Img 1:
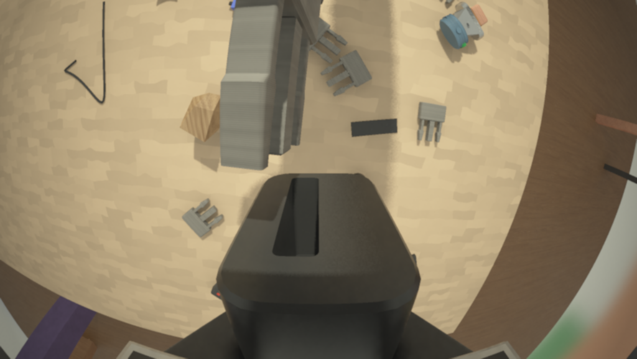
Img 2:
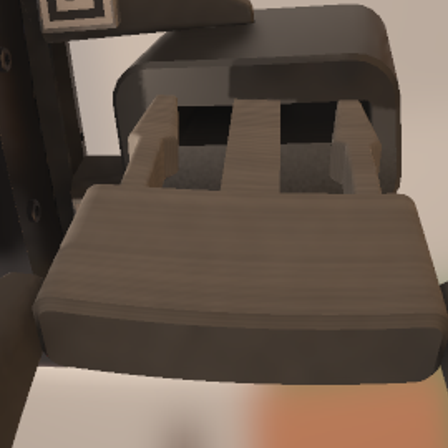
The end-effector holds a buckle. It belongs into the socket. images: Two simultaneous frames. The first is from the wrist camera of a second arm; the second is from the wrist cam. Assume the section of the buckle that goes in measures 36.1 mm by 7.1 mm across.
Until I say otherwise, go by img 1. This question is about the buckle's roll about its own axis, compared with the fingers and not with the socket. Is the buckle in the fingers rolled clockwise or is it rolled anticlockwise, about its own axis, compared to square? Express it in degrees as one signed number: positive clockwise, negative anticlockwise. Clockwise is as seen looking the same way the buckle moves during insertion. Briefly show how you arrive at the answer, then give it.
Across its leading end, its midline runs from (254, 150) to (286, 153)
Square in the fingers, that would run from (254, 150) to (286, 153)
So it's rolled about 0°
Answer: 0
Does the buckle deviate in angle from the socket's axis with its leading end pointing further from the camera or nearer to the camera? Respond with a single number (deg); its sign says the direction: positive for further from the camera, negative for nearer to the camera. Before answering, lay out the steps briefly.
If it were straight, the buckle would be seen about 76° from end-on
It's seen about 80° from end-on
Its tail end leans 80 - 76 = 4° further from the camera, so its leading end points nearer to the camera
Answer: -4
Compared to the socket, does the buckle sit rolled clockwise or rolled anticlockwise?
Clockwise
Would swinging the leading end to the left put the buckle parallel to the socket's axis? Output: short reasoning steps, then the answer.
Leading end at (270, 151)
30 mm back along its center line: (284, 12)
If it were straight, that would be at (267, 9)
The difference has a component of 16.0 px to the right
At about 4.89 px/mm, that's 16.0 / 4.89 = 3.3 mm
Its tail end leans asin(3.3 / 30) = 6° that way, so its leading end points to the left
Answer: No
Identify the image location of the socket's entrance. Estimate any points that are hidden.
(301, 205)
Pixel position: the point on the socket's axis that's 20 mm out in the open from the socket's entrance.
(299, 115)
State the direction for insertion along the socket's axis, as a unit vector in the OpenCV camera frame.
[0.00, 0.94, 0.35]
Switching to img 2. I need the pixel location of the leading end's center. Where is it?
(256, 118)
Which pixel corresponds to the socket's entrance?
(269, 124)
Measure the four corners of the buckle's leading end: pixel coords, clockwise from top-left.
(155, 94), (360, 100), (356, 139), (156, 133)
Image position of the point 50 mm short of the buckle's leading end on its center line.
(238, 352)
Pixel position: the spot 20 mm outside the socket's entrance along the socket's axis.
(254, 174)
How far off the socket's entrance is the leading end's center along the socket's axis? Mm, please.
12.6 mm
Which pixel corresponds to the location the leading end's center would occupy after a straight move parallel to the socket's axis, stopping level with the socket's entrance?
(266, 91)
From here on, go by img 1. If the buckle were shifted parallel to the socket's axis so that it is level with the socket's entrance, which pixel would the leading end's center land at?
(274, 205)
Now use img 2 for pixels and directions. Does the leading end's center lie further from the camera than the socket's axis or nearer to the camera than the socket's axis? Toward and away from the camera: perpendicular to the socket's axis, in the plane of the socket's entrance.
Nearer
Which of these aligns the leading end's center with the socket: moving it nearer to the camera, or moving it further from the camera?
Further
